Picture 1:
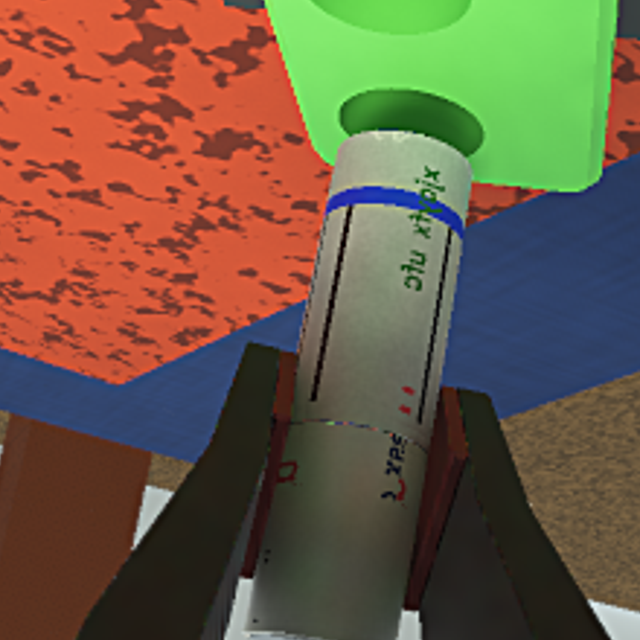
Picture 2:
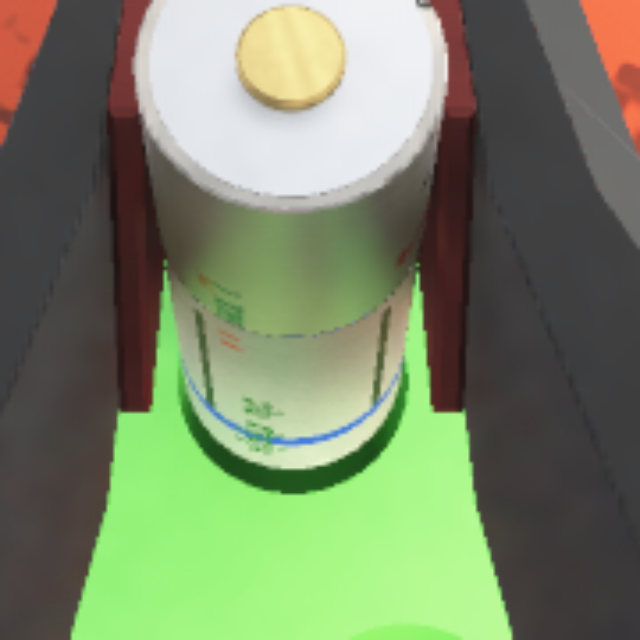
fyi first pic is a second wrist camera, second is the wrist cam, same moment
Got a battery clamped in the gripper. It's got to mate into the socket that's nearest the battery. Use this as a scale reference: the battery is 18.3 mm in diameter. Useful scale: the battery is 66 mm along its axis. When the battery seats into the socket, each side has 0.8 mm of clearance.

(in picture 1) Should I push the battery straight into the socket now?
Yes. It's lined up and straight, so push it straight in.
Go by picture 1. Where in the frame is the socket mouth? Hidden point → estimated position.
[411, 127]
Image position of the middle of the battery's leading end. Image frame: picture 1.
[405, 162]
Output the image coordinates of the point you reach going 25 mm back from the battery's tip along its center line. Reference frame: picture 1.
[374, 335]
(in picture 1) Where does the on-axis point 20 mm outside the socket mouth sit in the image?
[386, 260]
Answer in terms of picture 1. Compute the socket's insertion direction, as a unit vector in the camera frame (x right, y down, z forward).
[0.17, -0.96, 0.24]
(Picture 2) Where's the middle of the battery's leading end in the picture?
[292, 363]
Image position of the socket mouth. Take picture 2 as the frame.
[293, 380]
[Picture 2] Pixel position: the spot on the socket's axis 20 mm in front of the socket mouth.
[293, 313]
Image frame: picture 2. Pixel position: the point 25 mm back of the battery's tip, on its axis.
[292, 272]
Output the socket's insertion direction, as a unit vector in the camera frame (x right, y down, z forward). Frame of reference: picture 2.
[0.00, 0.34, 0.94]
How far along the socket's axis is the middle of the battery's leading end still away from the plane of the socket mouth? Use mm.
5.4 mm
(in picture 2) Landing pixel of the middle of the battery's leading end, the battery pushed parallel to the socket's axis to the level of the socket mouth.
[292, 380]
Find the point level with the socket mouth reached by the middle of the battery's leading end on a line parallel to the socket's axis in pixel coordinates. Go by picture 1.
[411, 127]
